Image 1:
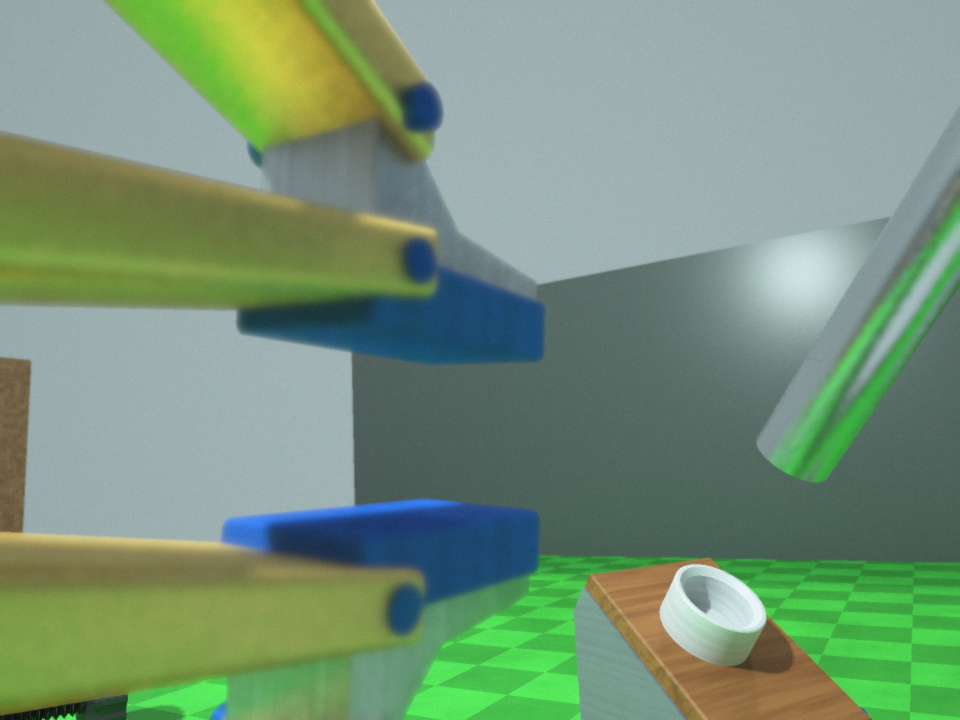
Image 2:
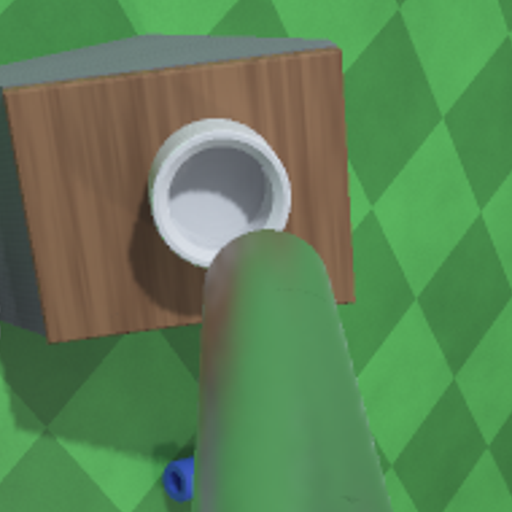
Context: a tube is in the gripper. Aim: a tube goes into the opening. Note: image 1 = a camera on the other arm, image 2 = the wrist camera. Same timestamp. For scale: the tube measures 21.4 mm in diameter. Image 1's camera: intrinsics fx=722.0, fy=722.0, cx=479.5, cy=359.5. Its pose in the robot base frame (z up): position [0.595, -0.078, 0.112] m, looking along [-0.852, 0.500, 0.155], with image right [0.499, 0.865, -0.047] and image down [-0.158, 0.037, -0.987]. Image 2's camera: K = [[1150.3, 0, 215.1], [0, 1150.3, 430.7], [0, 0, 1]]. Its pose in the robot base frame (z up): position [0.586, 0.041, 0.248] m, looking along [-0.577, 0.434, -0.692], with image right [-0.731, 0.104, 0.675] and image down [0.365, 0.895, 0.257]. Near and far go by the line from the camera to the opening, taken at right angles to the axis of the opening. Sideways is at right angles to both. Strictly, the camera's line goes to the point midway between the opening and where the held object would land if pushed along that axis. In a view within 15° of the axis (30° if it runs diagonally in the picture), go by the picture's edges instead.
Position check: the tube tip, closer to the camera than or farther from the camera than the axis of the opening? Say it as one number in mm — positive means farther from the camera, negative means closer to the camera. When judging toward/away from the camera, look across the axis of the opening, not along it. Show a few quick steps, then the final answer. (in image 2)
Image 2: tip at (266, 291), opening at (221, 202)
Image 1: tip at (791, 457), opening at (720, 595)
Let g be the gap along the axis, d the offset away from image 2's camera, and s the offset to the right in image 2
s ≈ 0.7 mm
In image 2 it looks 16.7 mm out along the axis: 0.26 g + 0.96 d - 0.01 s = 16.7
In image 1 it looks 44.6 mm out along the axis: 0.85 g + 0.52 d + 0.12 s = 44.6
Solving: g = 50.0 mm, d = 3.9 mm
=> 3.9
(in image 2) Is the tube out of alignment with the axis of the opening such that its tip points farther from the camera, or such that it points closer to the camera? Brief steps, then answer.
Tip at (266, 291)
50 mm back along its center line: (279, 409)
If it were straight, that would be at (322, 411)
The difference has a component of 18.6 px closer to the camera
At about 6.87 px/mm, that's 18.6 / 6.87 = 2.7 mm
Its back end leans asin(2.7 / 50) = 3° that way, so its tip points farther from the camera
=> Farther
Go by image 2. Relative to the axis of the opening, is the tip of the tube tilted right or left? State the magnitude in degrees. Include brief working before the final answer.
Tip at (266, 291)
50 mm back along its center line: (279, 409)
If it were straight, that would be at (322, 411)
The difference has a component of 38.3 px left
At about 7.68 px/mm, that's 38.3 / 7.68 = 5.0 mm
Its back end leans asin(5.0 / 50) = 6° that way, so its tip points right
=> Right, 6 deg
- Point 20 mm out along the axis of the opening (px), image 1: (746, 545)
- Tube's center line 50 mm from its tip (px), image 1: (888, 307)
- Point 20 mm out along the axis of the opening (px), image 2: (233, 227)
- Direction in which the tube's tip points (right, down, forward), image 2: [0.01, -0.42, 0.91]
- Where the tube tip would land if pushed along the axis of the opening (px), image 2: (231, 215)
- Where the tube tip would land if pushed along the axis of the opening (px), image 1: (723, 590)
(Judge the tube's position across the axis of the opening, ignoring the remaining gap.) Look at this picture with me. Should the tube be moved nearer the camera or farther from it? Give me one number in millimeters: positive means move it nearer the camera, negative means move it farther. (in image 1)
+3.5 mm
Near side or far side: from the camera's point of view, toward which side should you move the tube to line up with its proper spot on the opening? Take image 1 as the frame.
Near side
